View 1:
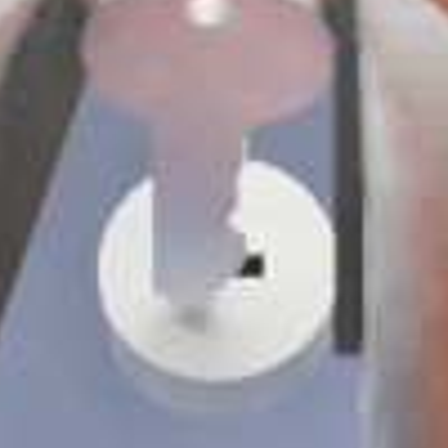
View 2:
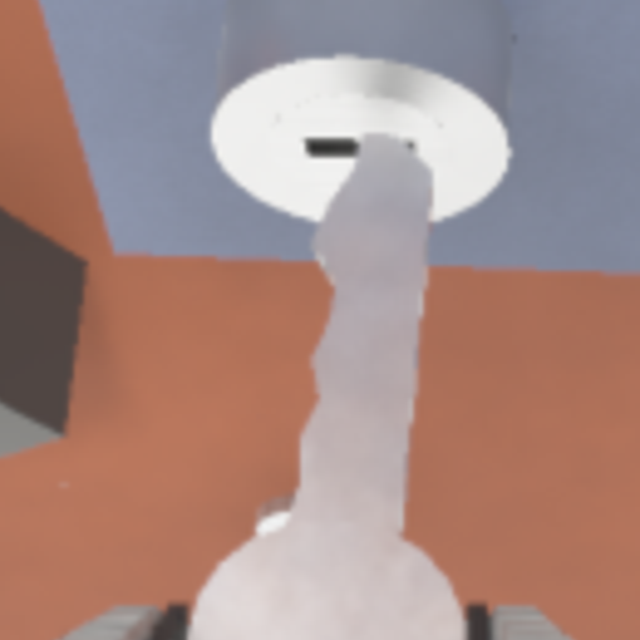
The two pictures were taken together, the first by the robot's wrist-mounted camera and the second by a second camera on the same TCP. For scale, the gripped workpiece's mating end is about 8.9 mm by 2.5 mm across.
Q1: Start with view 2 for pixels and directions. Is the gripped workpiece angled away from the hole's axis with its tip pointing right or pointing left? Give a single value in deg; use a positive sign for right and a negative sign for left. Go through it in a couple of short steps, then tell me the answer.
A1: Tip at (380, 140)
30 mm back along its center line: (343, 504)
If it were straight, that would be at (357, 489)
The difference has a component of 12.7 px left
At about 13.61 px/mm, that's 12.7 / 13.61 = 0.9 mm
Its rear end leans asin(0.9 / 30) = 2° that way, so its tip points right
Answer: 2
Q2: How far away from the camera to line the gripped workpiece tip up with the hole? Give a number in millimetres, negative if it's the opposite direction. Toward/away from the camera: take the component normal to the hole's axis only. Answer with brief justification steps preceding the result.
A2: View 2: tip at (380, 140), hole at (360, 148)
View 1: tip at (197, 296), hole at (218, 264)
Let g be the gap along the axis, d the offset away from view 2's camera, and s the offset to the right in view 2
s ≈ 1.5 mm
In view 2 it looks -0.7 mm out along the axis: 0.83 g + 0.56 d = -0.7
In view 1 it looks -3.0 mm out along the axis: 0.4 g + 0.91 d + 0.14 s = -3.0
Solving: g = 2.2 mm, d = -4.5 mm
Answer: 4.5
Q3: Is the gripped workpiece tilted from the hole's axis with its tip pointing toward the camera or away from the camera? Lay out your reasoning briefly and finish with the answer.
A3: Tip at (380, 140)
30 mm back along its center line: (343, 504)
If it were straight, that would be at (357, 489)
The difference has a component of 19.0 px away from the camera
At about 5.5 px/mm, that's 19.0 / 5.5 = 3.5 mm
Its rear end leans asin(3.5 / 30) = 7° that way, so its tip points toward the camera
Answer: toward
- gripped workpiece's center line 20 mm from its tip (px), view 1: (202, 186)
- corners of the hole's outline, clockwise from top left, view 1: (173, 250), (264, 252), (263, 277), (172, 275)
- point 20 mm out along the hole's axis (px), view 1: (215, 175)
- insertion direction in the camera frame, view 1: [-0.04, 0.56, 0.83]
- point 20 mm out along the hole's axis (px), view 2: (345, 367)
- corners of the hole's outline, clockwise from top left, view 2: (303, 136), (416, 140), (417, 159), (305, 155)
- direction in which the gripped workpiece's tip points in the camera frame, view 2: [0.08, -0.96, 0.27]
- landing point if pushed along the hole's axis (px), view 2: (381, 117)
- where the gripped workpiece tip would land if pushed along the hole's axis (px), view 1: (198, 304)
